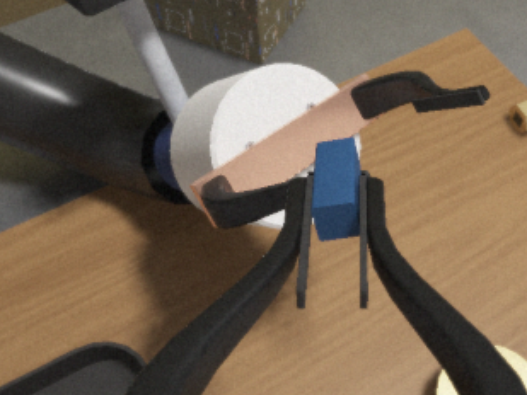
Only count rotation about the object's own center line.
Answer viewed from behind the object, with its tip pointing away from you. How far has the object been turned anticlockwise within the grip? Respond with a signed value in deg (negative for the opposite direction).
11

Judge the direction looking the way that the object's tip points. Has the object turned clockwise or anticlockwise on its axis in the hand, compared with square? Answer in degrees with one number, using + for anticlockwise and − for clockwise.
11

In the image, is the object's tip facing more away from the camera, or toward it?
Away

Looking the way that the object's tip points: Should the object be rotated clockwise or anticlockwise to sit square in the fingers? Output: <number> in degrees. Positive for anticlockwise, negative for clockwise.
-11

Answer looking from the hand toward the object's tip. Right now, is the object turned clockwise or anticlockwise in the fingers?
Anticlockwise
